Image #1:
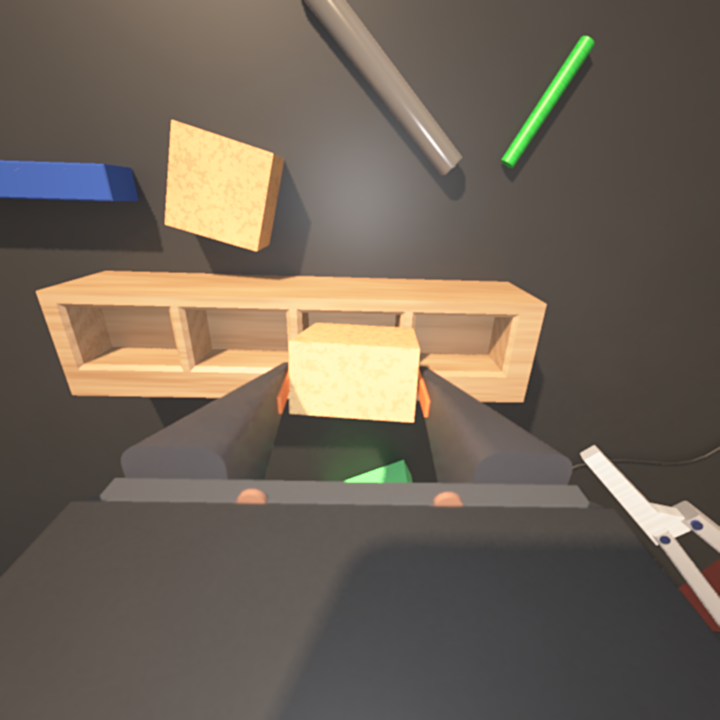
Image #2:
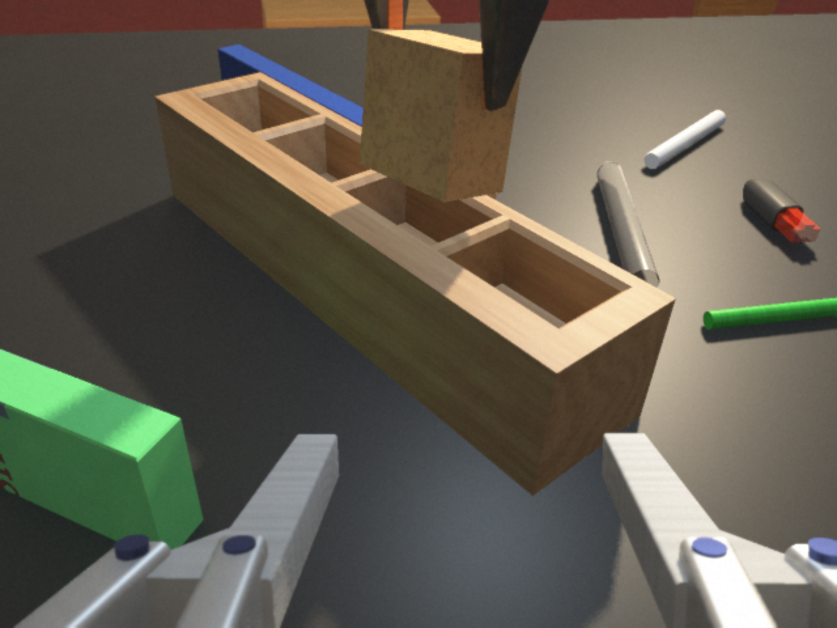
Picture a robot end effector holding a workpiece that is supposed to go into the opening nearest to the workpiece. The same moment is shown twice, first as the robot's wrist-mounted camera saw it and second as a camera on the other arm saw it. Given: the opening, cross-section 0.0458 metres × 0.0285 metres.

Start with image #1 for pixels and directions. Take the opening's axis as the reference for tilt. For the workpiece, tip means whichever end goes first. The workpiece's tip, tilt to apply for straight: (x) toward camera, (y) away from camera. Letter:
x
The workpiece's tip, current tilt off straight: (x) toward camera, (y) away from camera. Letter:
y
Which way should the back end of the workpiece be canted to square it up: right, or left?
It should be canted right.
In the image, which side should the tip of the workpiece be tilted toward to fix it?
Left
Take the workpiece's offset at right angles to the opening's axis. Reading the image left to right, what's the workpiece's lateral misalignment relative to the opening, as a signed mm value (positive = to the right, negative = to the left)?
+5.6 mm
